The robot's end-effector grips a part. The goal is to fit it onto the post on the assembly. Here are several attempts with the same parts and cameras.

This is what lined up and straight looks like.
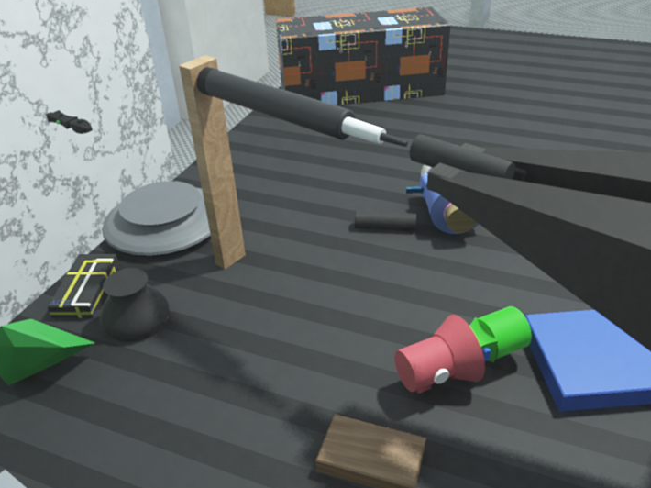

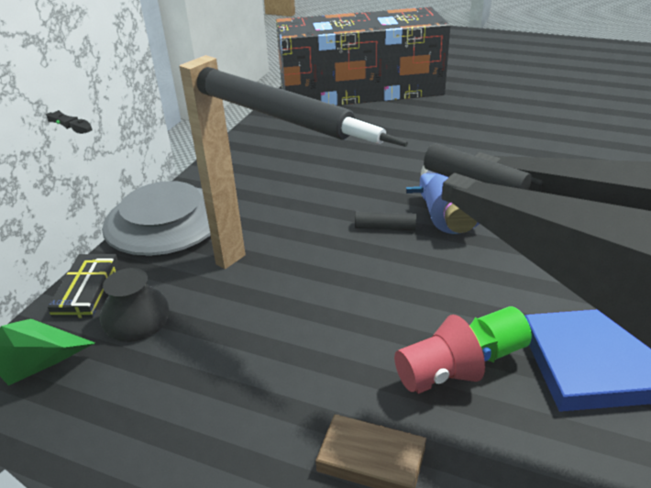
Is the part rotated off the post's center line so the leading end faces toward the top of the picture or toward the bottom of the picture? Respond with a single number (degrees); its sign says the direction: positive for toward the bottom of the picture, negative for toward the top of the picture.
-1

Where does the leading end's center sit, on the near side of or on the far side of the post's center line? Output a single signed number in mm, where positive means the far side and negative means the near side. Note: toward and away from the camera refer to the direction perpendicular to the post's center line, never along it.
+0.9

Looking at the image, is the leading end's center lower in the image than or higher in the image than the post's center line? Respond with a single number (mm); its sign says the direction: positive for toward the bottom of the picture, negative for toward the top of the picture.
+1.4
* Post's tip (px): (406, 144)
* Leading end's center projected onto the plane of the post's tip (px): (406, 148)

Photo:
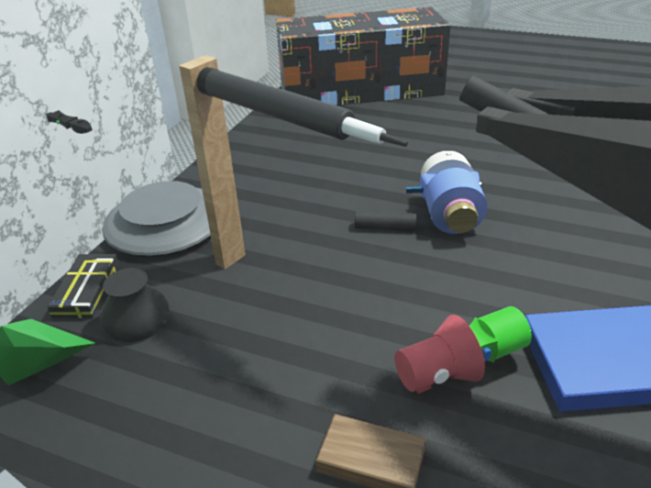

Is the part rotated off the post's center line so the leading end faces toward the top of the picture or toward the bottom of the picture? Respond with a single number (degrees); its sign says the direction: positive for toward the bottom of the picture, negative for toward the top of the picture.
-12

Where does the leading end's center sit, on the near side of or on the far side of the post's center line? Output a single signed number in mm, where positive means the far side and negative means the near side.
+12.7

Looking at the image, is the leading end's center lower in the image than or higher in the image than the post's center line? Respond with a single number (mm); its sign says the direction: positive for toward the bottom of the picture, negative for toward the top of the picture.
-25.3
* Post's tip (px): (406, 144)
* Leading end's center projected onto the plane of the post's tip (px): (441, 81)

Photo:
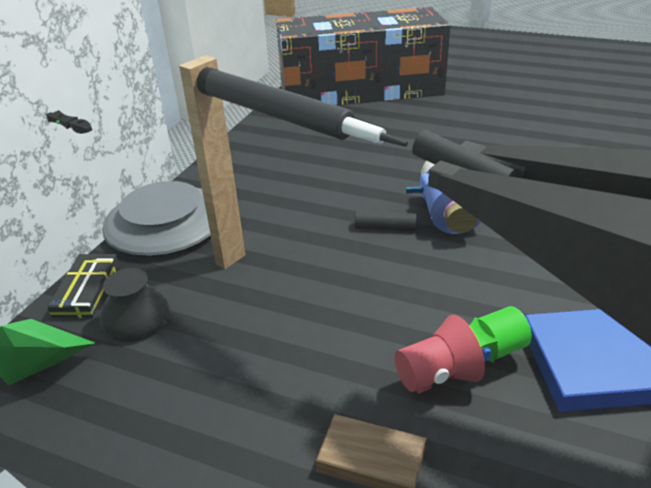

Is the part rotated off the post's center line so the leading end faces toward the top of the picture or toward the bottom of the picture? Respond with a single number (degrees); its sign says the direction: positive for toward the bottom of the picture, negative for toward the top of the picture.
-7

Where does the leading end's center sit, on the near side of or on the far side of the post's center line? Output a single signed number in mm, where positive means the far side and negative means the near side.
+3.3

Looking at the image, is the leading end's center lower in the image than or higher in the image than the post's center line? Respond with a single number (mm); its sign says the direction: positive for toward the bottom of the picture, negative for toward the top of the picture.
-2.2
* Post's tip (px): (406, 144)
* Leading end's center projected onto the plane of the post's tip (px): (412, 139)

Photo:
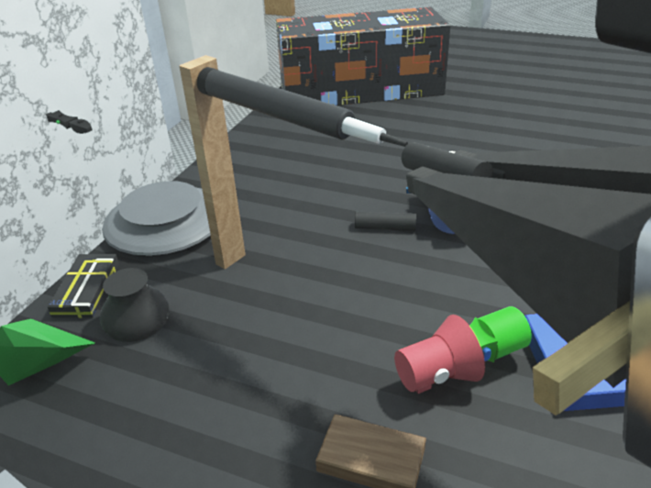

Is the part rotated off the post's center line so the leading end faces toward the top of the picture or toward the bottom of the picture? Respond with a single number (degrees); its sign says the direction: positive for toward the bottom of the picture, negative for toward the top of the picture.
+1

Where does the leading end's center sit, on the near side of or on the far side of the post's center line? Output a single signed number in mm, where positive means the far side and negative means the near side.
+3.0

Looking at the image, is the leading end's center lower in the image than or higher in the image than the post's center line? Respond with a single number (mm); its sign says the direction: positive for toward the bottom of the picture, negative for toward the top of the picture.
+3.3
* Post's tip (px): (406, 144)
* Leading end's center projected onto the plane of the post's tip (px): (407, 154)

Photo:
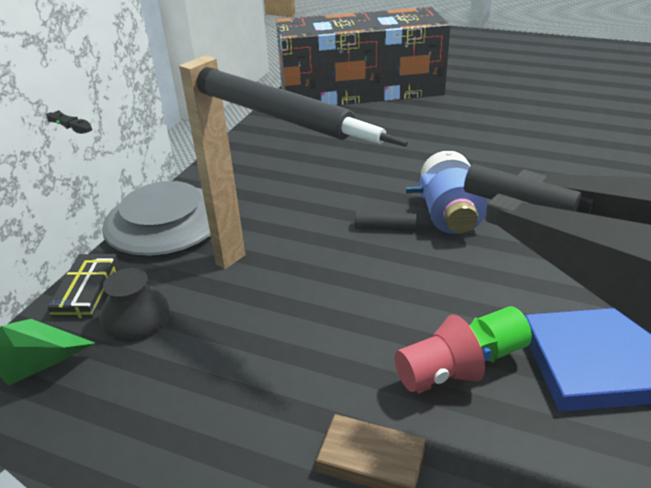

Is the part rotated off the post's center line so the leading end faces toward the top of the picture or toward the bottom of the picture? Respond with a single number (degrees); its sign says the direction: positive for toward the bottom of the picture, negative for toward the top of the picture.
+3

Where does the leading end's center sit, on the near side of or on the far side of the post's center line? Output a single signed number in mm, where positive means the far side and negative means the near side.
-0.6

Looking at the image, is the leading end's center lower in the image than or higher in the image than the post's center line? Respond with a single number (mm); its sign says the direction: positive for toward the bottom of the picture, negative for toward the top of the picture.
+4.4
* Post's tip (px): (406, 144)
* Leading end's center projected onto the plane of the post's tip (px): (401, 155)

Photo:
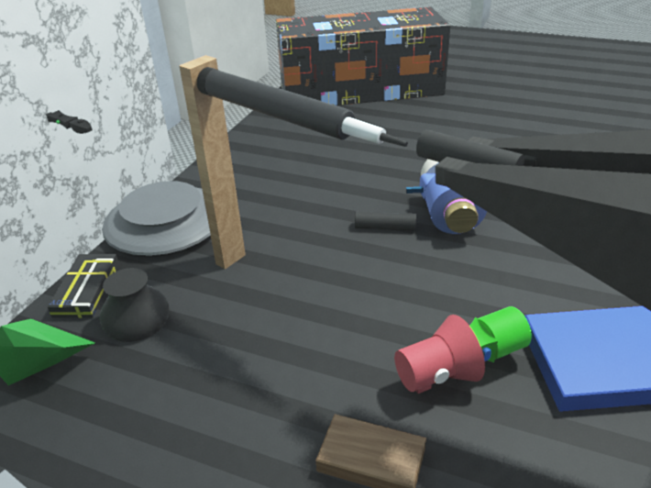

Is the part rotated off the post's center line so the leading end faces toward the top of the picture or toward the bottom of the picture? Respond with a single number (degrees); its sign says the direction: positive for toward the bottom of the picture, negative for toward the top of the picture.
+2

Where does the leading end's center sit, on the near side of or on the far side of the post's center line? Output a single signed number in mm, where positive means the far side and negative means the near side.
-1.1

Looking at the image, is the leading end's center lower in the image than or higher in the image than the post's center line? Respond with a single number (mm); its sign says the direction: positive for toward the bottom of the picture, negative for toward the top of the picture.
-2.2
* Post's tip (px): (406, 144)
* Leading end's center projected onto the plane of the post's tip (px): (407, 138)

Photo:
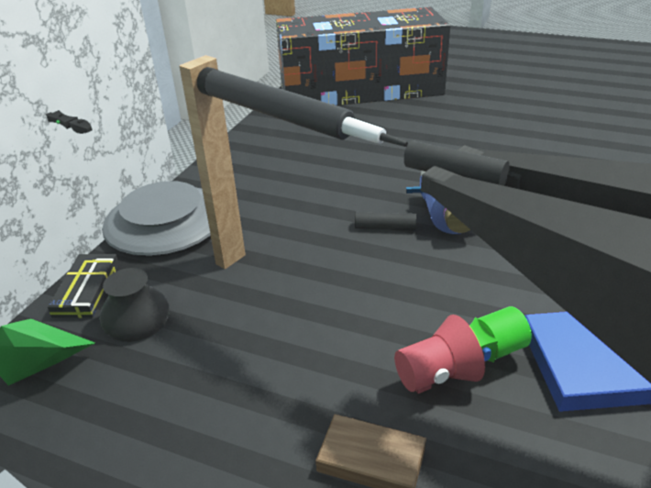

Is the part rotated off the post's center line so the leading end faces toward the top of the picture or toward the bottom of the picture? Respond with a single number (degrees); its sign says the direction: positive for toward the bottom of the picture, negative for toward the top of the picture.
+5

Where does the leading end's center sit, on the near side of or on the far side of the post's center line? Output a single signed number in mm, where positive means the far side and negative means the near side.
+1.8

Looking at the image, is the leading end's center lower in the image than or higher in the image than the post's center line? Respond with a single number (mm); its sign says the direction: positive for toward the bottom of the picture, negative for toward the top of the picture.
+2.9
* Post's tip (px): (406, 144)
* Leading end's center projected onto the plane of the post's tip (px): (406, 152)
